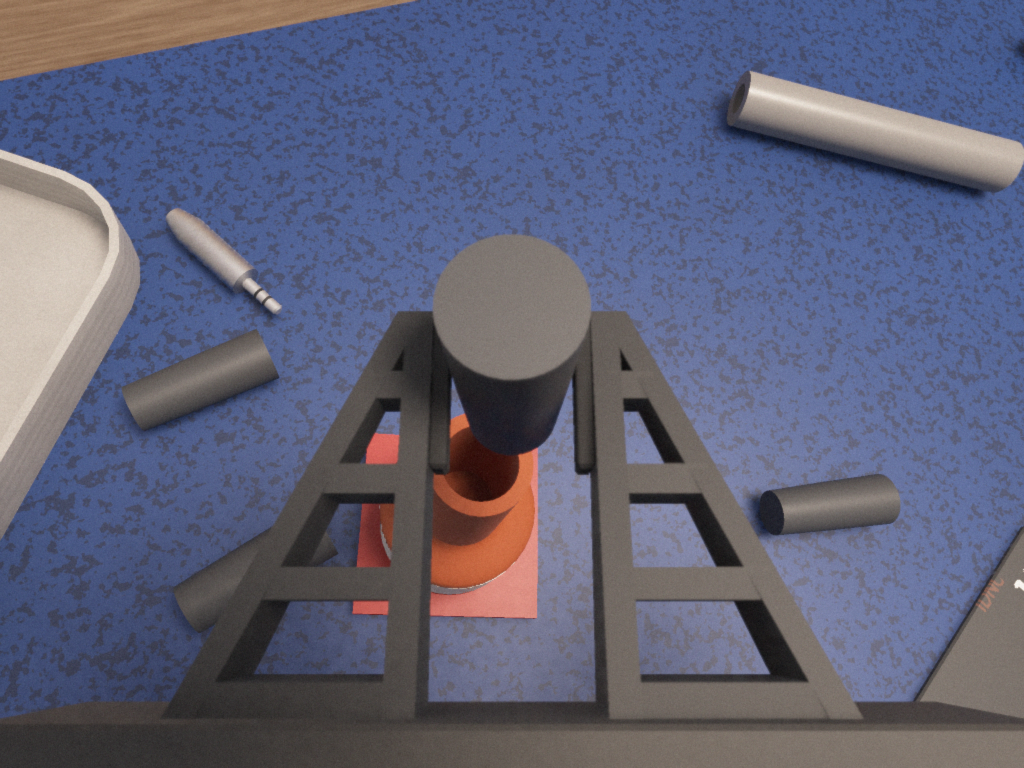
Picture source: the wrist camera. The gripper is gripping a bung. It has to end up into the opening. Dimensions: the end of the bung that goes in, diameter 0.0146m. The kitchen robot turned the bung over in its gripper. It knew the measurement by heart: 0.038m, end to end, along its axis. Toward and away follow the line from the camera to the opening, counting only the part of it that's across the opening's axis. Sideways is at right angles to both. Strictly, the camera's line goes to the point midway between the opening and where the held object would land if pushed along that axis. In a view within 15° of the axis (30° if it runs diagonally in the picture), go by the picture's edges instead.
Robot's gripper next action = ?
Tilt the bung's top 7° right and 6° away from the camera, pivoting on its bottom. Shift the bung 1 mm left and 1 mm away from the camera. Then slide it straight in.
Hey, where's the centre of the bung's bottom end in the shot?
(511, 411)
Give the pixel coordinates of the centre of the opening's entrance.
(480, 462)
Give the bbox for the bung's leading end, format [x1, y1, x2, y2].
[466, 368, 557, 455]
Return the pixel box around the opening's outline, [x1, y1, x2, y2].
[441, 425, 519, 501]
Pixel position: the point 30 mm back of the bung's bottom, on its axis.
(511, 334)
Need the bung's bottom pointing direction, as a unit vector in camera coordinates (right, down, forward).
[0.00, 0.31, 0.95]
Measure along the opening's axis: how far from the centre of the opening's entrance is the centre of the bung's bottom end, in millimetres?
36 mm
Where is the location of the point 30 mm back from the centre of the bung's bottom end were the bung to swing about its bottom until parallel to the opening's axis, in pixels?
(556, 324)
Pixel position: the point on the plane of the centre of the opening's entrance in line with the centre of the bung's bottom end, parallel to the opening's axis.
(481, 469)
